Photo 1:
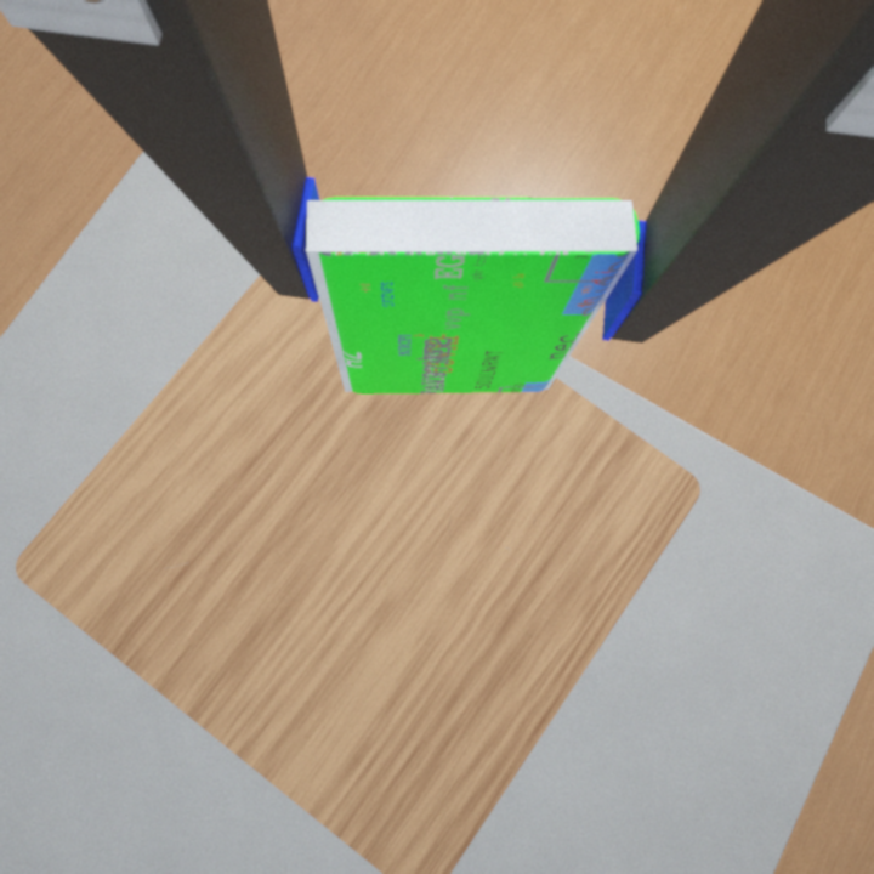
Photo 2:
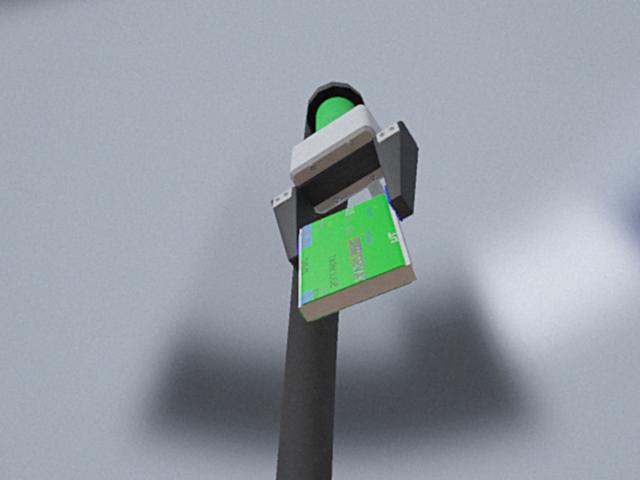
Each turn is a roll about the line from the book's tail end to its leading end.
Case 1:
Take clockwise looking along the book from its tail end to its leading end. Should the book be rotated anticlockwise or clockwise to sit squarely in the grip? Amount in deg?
Clockwise, 9°

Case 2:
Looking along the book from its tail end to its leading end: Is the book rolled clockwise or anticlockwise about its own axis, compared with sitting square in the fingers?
Anticlockwise

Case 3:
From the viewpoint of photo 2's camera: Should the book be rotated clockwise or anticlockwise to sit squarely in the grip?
Anticlockwise
